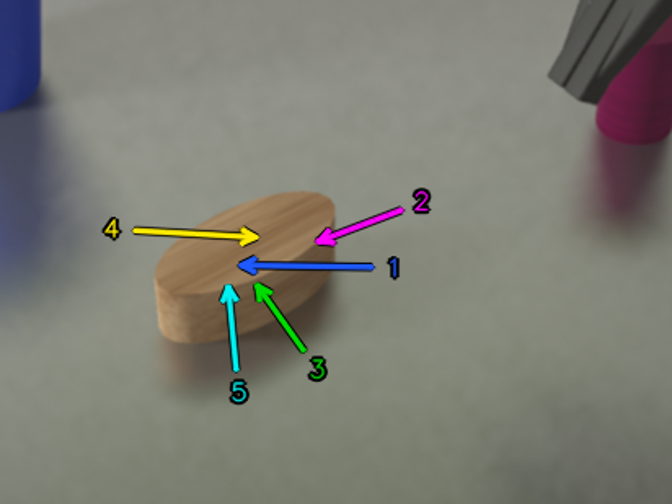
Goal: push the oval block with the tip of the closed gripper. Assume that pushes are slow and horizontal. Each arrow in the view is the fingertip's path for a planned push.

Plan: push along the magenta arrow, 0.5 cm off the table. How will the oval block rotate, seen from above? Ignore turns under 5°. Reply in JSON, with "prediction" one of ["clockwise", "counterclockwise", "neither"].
{"prediction": "neither"}
